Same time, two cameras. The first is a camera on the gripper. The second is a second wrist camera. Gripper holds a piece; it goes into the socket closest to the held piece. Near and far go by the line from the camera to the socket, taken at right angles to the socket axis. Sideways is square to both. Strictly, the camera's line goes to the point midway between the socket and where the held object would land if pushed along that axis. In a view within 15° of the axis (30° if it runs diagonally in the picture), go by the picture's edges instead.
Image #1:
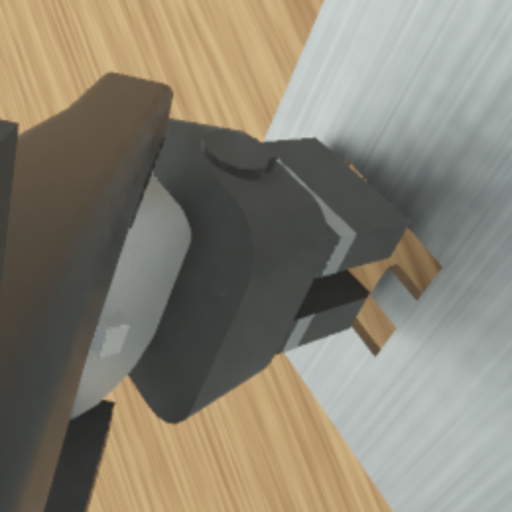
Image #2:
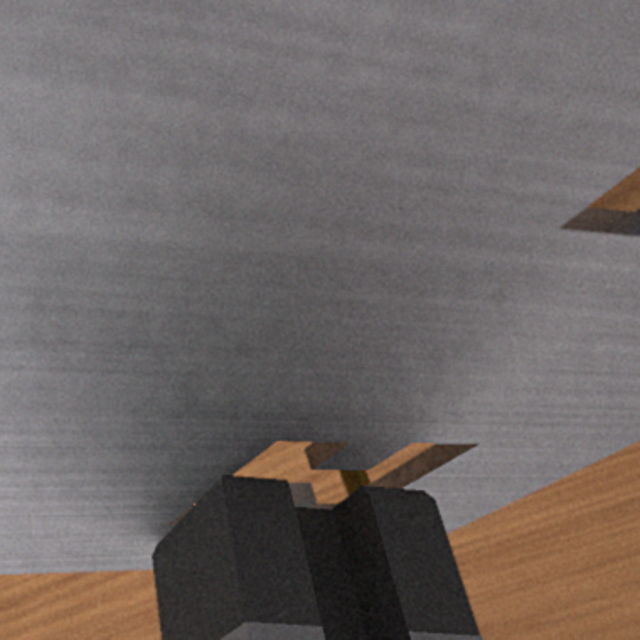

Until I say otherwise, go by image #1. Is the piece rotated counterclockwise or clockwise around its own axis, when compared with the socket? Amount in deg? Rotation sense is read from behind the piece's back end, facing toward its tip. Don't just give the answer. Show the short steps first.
Across its tip, its midline runs from (297, 192) to (380, 274)
Matched to the socket, that would run from (300, 186) to (377, 279)
So it's rolled about 7° counterclockwise
Answer: Counterclockwise, 7 degrees

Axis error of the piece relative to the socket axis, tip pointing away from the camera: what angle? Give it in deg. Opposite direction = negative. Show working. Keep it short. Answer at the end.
Tip at (337, 231)
50 mm back along its center line: (153, 270)
If it were straight, that would be at (144, 290)
The difference has a component of 13.2 px closer to the camera
At about 2.46 px/mm, that's 13.2 / 2.46 = 5.4 mm
Its back end leans asin(5.4 / 50) = 6° that way, so its tip points farther from the camera
Answer: +6

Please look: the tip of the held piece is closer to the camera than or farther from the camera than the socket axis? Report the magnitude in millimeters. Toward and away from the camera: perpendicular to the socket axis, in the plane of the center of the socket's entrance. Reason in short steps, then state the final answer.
Image #1: tip at (337, 231), socket at (360, 259)
Image #2: tip at (280, 519), socket at (314, 486)
Let g be the gap along the axis, d the offset away from image #1's camera, and s the offset downward in image #1
s ≈ -7.6 mm
In image #1 it looks 2.9 mm out along the axis: 0.74 g + 0.67 d + 0.02 s = 2.9
In image #2 it looks 3.4 mm out along the axis: 0.96 g + 0.25 d - 0.1 s = 3.4
Solving: g = 2.2 mm, d = 2.1 mm
Answer: Farther, 2.1 mm

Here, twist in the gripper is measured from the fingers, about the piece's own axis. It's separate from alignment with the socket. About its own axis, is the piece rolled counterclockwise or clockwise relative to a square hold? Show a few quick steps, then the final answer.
Across its tip, its midline runs from (297, 192) to (380, 274)
Square in the fingers, that would run from (293, 202) to (385, 263)
So it's rolled about 11° clockwise
Answer: Clockwise

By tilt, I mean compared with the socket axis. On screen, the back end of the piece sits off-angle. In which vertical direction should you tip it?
Down

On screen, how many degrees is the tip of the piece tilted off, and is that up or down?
3°, down
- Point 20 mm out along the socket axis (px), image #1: (293, 282)
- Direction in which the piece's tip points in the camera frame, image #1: [0.73, -0.08, 0.67]
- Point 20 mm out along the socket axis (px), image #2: (367, 638)
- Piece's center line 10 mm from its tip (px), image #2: (296, 590)
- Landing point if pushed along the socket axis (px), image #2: (276, 505)
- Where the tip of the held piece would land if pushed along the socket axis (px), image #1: (343, 229)
